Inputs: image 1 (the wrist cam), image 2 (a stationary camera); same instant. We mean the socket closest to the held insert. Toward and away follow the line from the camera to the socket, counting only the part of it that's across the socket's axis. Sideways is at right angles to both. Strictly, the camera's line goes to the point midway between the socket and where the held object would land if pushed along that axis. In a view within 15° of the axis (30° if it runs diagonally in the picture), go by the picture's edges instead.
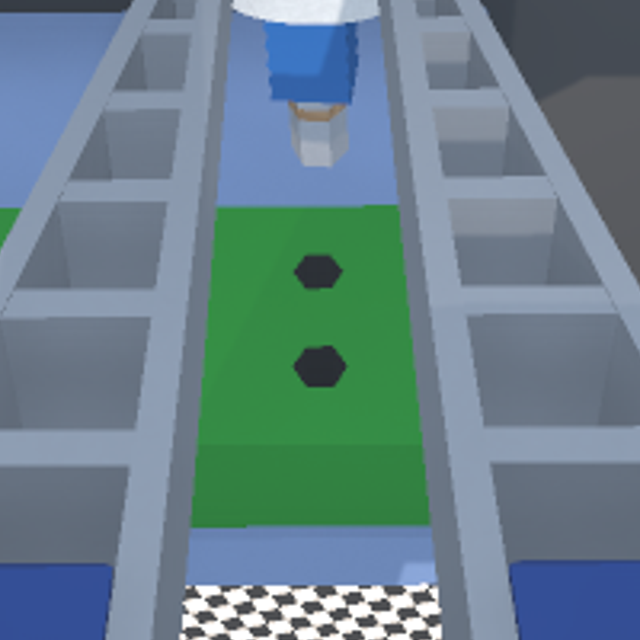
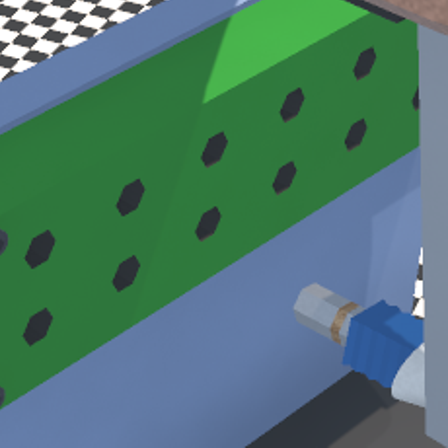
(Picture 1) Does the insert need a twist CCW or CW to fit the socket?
It needs a 9° twist CCW.
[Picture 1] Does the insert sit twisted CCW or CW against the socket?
It sits twisted 9° CW.
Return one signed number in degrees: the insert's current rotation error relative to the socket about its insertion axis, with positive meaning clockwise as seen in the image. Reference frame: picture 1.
9
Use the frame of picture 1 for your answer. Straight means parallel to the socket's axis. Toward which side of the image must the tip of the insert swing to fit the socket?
Left
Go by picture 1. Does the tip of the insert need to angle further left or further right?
Further left
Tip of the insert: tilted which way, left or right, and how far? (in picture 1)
3° to the right
